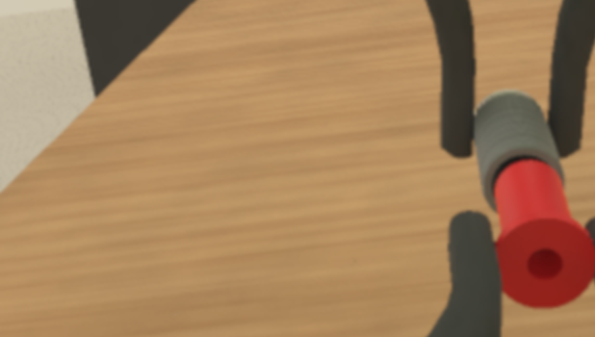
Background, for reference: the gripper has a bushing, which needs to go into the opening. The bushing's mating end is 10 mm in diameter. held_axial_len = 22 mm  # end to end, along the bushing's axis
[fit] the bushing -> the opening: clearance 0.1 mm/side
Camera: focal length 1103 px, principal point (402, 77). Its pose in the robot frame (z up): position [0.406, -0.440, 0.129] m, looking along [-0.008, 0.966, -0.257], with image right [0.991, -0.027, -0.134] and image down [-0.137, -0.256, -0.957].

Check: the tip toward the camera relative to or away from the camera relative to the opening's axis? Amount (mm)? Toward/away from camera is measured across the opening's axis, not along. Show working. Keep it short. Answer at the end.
Tip at (528, 191), opening at (523, 184)
Gap along the axis ≈ 8.2 mm
Pushed straight in, it lands at (523, 169)
Its miss has a component of 14.7 px toward the camera
Scale that way ≈ 5.86 px/mm
Offset = 14.7 / 5.86 = 2.5 mm
Answer: 2.5 mm toward
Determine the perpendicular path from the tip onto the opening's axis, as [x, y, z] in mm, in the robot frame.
[-0.2, 0.2, -2.6]
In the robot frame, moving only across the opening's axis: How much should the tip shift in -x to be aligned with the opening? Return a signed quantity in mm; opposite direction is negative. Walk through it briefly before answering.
Move right ≈ -0.5 mm, along [0.99, -0.05, 0.12]
Move away from the camera ≈ 2.5 mm, along [0.13, 0.05, -0.99]
x: -0.5 × 0.99 + 2.5 × 0.13 = -0.2 mm
Answer: +0.2
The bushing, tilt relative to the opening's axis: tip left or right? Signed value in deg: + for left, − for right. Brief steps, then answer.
Tip at (528, 191)
20 mm back along its center line: (543, 258)
If it were straight, that would be at (544, 254)
The difference has a component of 2.2 px left
At about 7.61 px/mm, that's 2.2 / 7.61 = 0.3 mm
Its rear end leans asin(0.3 / 20) = 1° that way, so its tip points right
Answer: -1
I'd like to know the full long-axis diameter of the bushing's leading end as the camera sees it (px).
67
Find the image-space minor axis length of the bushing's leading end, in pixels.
60
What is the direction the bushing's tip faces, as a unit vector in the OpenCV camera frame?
[0.01, -0.34, 0.94]
